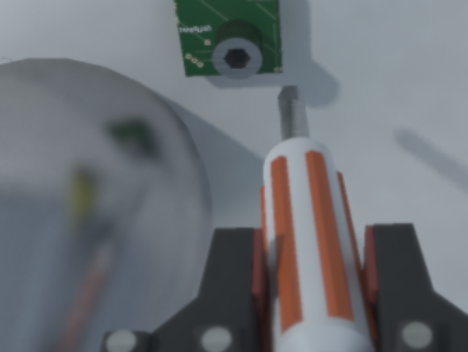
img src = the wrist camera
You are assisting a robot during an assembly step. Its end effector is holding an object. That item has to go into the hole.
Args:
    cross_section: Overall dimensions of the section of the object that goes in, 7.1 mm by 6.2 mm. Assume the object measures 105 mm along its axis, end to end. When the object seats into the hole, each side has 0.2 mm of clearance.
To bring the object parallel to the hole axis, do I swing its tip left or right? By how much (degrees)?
right, 2°
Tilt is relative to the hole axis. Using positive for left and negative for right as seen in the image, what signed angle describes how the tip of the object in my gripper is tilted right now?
2°
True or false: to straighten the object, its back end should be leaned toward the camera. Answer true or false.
false
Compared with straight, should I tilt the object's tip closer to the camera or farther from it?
Closer to the camera.
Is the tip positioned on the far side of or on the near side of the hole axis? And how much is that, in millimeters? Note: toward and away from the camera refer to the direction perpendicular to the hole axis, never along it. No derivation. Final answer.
far side, 5.2 mm
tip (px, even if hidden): [290, 95]
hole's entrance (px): [237, 59]
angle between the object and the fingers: 16°
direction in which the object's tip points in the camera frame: [-0.06, -0.53, 0.84]
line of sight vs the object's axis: 26°
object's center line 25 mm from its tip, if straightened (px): [292, 155]
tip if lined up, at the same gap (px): [236, 78]
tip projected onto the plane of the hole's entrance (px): [290, 76]
